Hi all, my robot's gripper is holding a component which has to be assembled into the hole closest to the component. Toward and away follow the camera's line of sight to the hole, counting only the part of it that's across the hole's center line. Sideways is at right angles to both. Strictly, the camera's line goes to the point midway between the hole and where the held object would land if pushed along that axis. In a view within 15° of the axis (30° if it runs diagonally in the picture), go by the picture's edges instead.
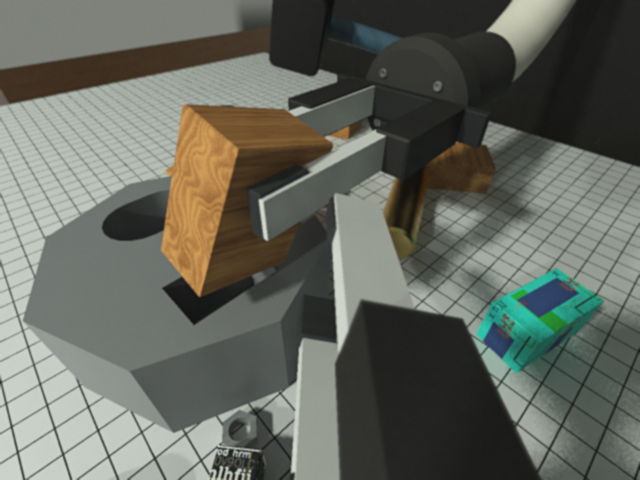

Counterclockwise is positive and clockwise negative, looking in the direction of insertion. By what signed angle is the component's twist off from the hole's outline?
+2°
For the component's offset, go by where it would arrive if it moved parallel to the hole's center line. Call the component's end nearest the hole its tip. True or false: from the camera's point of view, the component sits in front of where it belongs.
True
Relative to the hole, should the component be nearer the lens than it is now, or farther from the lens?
Farther
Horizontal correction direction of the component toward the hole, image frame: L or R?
L
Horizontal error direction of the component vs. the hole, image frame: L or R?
R
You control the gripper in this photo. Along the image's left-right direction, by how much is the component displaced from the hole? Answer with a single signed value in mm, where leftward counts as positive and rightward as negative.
-4.4 mm
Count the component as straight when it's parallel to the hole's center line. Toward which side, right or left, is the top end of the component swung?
right
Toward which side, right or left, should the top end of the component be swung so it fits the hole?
left
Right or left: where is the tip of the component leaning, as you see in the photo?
left
